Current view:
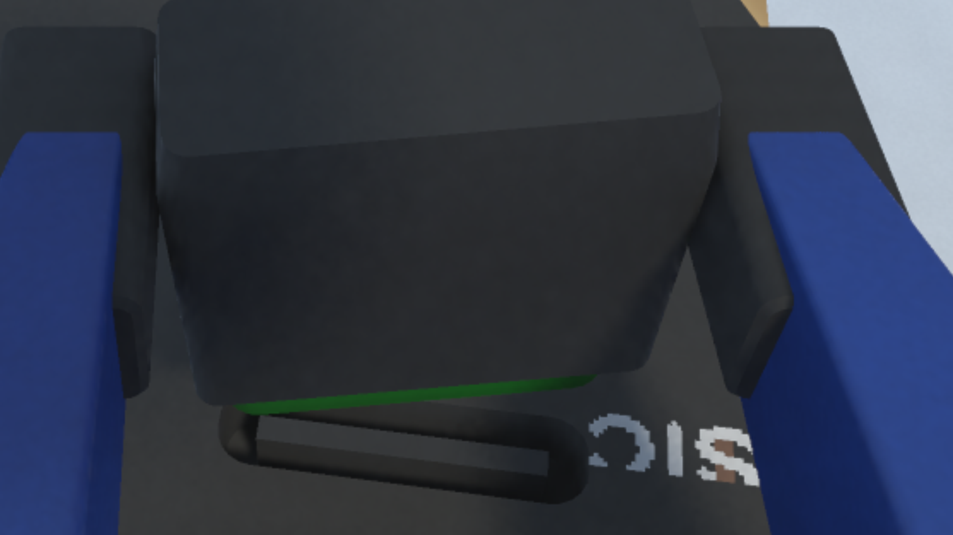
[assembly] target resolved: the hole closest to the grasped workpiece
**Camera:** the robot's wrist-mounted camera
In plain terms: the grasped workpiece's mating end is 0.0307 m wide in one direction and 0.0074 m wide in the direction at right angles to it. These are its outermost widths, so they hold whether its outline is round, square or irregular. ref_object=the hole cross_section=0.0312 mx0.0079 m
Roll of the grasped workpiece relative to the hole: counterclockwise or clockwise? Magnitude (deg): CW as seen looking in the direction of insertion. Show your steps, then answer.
Across its leading end, its midline runs from (220, 377) to (600, 344)
Matched to the hole, that would run from (223, 339) to (604, 383)
So it's rolled about 13° counterclockwise
Answer: counterclockwise, 13°
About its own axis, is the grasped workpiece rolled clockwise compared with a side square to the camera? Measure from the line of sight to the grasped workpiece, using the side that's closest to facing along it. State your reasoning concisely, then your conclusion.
Across its leading end, its midline runs from (220, 377) to (600, 344)
Square to the camera, that would run from (222, 345) to (604, 376)
So it's rolled about 11° counterclockwise
Answer: no
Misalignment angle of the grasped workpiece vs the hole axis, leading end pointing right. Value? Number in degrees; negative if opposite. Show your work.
Leading end at (410, 361)
30 mm back along its center line: (423, 138)
If it were straight, that would be at (430, 127)
The difference has a component of 5.3 px left
At about 15.76 px/mm, that's 5.3 / 15.76 = 0.3 mm
Its rear end leans asin(0.3 / 30) = 1° that way, so its leading end points right
Answer: 1
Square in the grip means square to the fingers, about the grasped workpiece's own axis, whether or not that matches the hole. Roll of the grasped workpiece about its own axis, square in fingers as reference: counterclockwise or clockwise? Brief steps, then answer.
Across its leading end, its midline runs from (220, 377) to (600, 344)
Square in the fingers, that would run from (220, 366) to (602, 355)
So it's rolled about 4° counterclockwise
Answer: counterclockwise
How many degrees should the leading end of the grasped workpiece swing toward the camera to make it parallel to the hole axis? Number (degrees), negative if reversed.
2
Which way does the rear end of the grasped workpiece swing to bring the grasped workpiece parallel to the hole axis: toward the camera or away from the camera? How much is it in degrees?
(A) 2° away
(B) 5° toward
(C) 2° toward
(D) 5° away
A
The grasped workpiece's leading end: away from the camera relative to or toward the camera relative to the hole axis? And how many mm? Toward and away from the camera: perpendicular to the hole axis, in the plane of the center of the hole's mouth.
away, 2.7 mm
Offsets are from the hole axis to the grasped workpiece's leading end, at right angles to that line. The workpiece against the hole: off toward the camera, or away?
away
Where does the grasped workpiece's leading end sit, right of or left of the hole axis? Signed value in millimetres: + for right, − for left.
0.2
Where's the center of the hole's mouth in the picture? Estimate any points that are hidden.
(401, 440)
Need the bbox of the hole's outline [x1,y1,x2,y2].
[219, 383, 589, 502]
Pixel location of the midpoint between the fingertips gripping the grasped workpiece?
(413, 77)
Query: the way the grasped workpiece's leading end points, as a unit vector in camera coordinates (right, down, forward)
[0.06, 0.61, 0.79]
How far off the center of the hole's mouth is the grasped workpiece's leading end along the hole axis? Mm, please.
8.8 mm
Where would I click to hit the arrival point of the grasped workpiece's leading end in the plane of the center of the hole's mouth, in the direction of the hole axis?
(405, 412)
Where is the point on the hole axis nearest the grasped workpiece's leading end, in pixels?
(405, 390)
